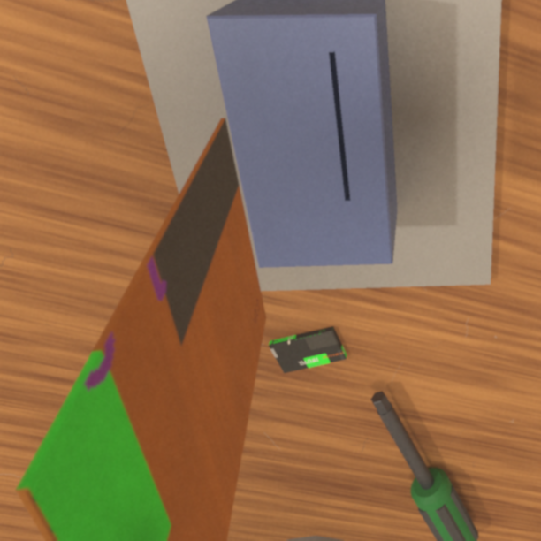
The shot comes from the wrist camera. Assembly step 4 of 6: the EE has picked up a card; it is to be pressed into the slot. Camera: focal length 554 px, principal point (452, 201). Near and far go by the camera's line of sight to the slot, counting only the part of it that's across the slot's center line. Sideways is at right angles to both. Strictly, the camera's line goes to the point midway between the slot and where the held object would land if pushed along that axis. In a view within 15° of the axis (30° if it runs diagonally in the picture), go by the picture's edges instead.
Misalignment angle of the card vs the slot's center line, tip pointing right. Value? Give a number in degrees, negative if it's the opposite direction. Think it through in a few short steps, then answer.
Tip at (246, 227)
50 mm back along its center line: (199, 389)
If it were straight, that would be at (155, 395)
The difference has a component of 38.0 px right
At about 6.77 px/mm, that's 38.0 / 6.77 = 5.6 mm
Its tail end leans asin(5.6 / 50) = 6° that way, so its tip points left
So: -6
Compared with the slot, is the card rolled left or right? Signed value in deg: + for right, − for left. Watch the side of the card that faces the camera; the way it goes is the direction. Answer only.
0
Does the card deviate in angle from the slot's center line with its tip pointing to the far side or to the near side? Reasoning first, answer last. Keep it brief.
If it were straight, the card would be seen about 36° from end-on
It's seen about 31° from end-on
Its tail end leans 36 - 31 = 5° to the near side, so its tip points to the far side
So: far side
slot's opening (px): (340, 131)
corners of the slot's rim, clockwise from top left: (328, 53), (335, 52), (350, 199), (344, 199)
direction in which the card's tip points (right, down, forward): [-0.18, -0.47, 0.87]
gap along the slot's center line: 70.1 mm
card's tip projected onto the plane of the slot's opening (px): (303, 121)
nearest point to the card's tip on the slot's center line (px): (301, 240)
